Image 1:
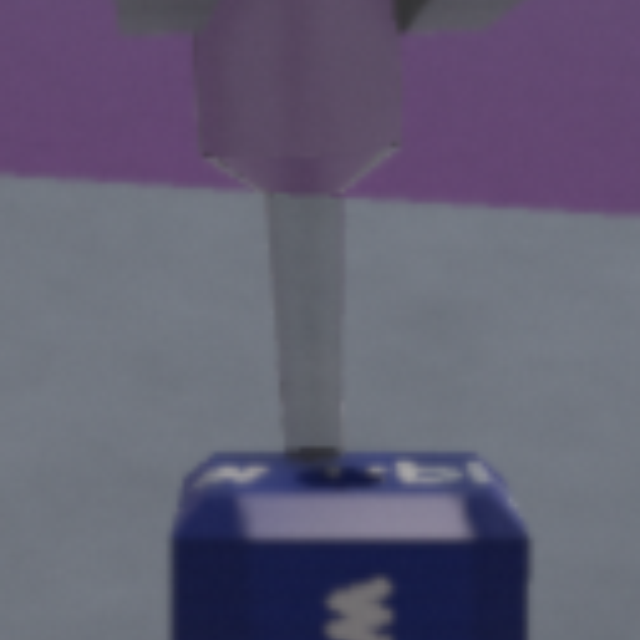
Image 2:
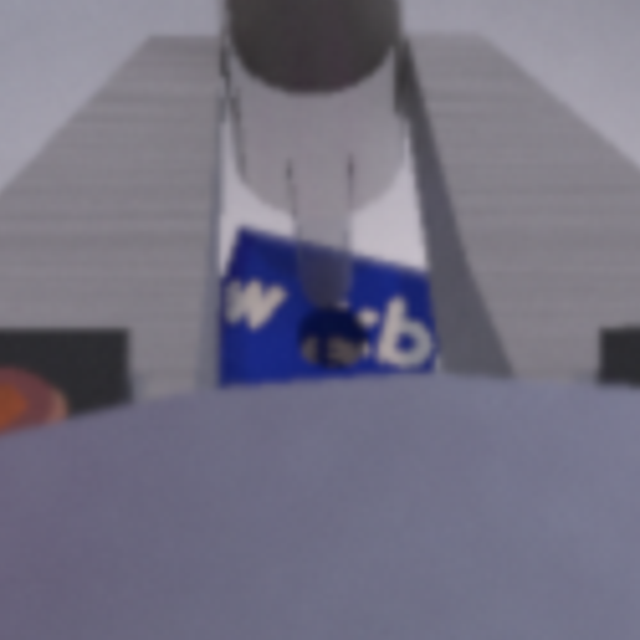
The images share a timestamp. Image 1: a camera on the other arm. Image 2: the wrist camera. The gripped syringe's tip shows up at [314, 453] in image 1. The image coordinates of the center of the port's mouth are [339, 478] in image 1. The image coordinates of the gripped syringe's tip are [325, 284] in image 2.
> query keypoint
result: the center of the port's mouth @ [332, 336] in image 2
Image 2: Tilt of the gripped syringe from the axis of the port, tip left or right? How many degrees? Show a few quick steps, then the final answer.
Tip at [325, 284]
30 mm back along its center line: [314, 79]
If it were straight, that would be at [333, 79]
The difference has a component of 19.0 px left
At about 13.09 px/mm, that's 19.0 / 13.09 = 1.5 mm
Its rear end leans asin(1.5 / 30) = 3° that way, so its tip points right
Final answer: Right, 3°

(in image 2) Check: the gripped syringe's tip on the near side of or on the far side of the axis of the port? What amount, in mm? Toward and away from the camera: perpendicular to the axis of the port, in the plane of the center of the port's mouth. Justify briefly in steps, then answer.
Image 2: tip at [325, 284], port at [332, 336]
Image 1: tip at [314, 453], port at [339, 478]
Let g be the gap along the axis, d the offset away from image 2's camera, and s the offset to the right in image 2
s ≈ -0.7 mm
In image 2 it looks 4.4 mm out along the axis: 0.49 g + 0.87 d = 4.4
In image 1 it looks 1.7 mm out along the axis: 0.97 g + 0.23 d + 0.05 s = 1.7
Solving: g = 0.7 mm, d = 4.7 mm
Final answer: Far side, 4.7 mm
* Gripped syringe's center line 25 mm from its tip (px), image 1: [298, 91]
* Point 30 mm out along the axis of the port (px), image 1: [342, 25]
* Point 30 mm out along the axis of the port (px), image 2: [341, 135]
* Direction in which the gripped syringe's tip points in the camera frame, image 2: [0.08, 0.68, 0.73]
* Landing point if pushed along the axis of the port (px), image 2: [325, 289]
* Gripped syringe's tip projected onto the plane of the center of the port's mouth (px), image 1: [314, 463]

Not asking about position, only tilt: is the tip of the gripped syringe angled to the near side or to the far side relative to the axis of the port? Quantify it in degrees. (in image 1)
Far side, 1°
